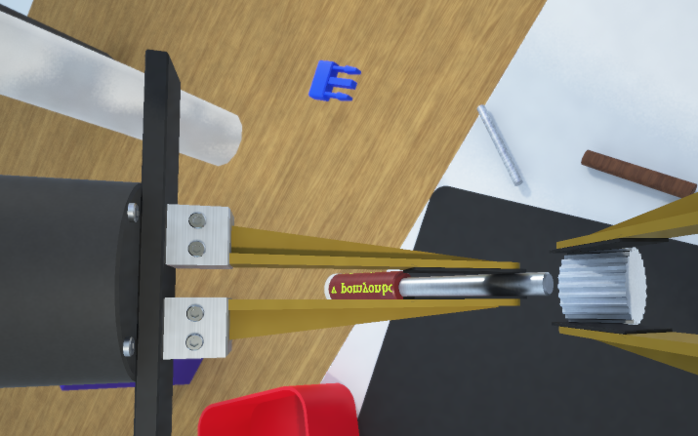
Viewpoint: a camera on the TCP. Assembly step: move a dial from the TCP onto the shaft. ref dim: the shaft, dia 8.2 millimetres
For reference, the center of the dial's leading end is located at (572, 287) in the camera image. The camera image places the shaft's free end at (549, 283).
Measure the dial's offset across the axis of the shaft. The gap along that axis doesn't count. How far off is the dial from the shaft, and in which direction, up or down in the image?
1 mm down

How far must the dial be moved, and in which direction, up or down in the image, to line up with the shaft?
1 mm up

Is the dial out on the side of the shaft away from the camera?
Yes

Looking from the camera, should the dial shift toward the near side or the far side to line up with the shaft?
Near side

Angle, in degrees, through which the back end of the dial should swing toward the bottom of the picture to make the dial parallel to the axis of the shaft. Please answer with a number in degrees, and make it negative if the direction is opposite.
0

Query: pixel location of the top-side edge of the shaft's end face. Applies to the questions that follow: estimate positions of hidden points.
(549, 273)

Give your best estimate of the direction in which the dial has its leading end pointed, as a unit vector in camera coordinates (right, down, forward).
[-0.79, 0.04, 0.61]

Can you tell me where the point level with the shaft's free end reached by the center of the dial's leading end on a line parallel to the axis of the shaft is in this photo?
(554, 287)

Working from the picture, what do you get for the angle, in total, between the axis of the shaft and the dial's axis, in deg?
0°
